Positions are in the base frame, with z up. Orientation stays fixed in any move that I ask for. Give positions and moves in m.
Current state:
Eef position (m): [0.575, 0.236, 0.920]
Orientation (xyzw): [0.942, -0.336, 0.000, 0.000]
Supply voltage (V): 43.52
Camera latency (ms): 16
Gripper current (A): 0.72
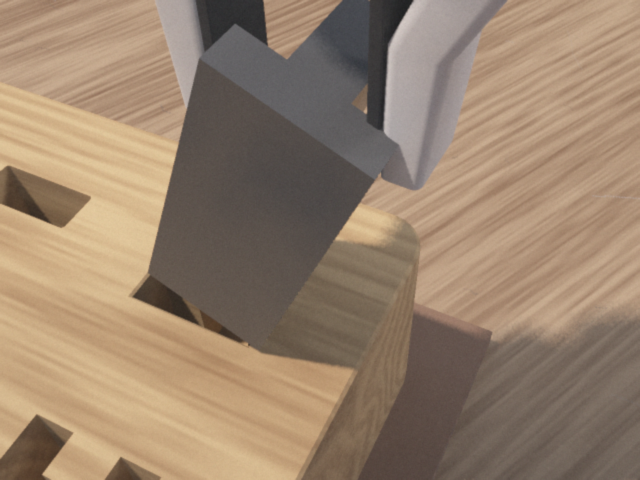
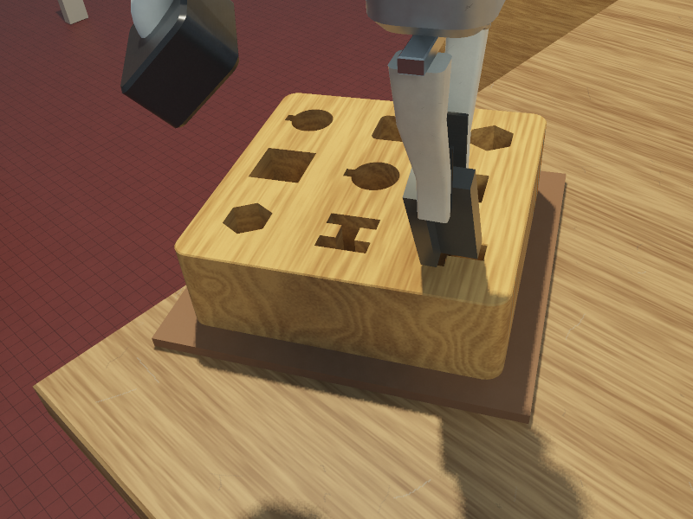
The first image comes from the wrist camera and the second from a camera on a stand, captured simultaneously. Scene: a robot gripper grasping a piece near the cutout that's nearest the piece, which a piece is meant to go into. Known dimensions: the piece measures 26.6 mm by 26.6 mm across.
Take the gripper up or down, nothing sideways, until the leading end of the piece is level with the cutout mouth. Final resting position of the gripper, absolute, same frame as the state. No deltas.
[0.575, 0.236, 0.914]

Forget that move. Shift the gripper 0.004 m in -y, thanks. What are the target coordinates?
[0.575, 0.232, 0.920]
